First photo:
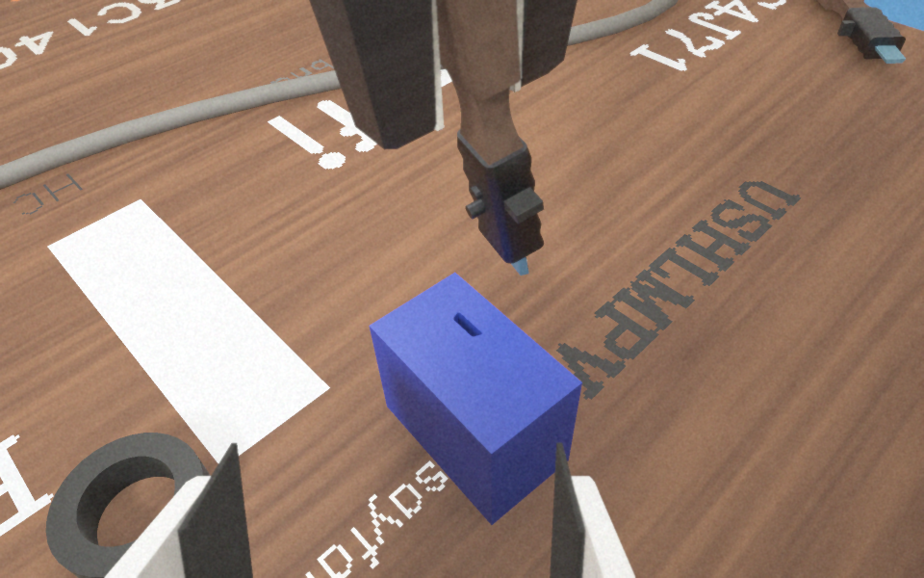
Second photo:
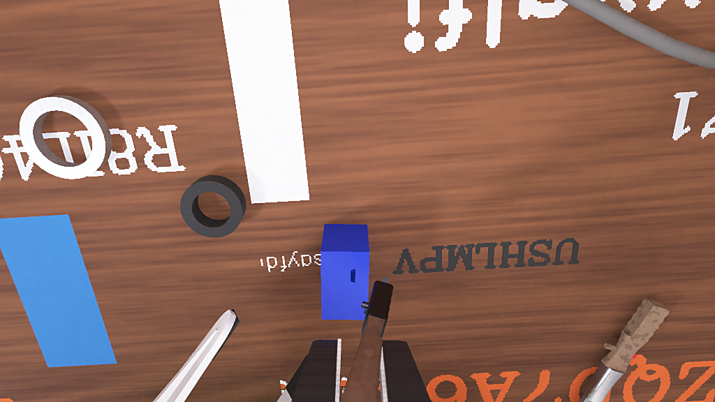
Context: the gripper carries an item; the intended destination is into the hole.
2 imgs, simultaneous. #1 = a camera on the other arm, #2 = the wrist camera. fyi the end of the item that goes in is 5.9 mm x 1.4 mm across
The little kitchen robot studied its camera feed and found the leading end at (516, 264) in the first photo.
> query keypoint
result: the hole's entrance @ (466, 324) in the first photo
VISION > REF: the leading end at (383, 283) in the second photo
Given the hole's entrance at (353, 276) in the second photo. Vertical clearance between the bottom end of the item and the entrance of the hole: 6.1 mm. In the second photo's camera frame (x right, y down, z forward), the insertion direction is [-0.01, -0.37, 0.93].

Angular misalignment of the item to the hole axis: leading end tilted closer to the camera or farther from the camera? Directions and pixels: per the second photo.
Farther
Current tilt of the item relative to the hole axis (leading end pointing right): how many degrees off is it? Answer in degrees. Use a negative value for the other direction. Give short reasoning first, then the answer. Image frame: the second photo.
Leading end at (383, 283)
50 mm back along its center line: (362, 376)
If it were straight, that would be at (396, 382)
The difference has a component of 32.8 px left
At about 3.67 px/mm, that's 32.8 / 3.67 = 8.9 mm
Its rear end leans asin(8.9 / 50) = 10° that way, so its leading end points right
Final answer: 10
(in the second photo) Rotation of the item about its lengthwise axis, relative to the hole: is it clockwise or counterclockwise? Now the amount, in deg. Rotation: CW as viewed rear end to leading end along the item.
Clockwise, 11°
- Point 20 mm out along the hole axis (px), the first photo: (462, 237)
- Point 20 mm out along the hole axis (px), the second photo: (353, 306)
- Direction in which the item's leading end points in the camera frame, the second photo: [0.18, -0.34, 0.92]
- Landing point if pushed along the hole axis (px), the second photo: (382, 275)
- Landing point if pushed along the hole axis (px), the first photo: (515, 289)
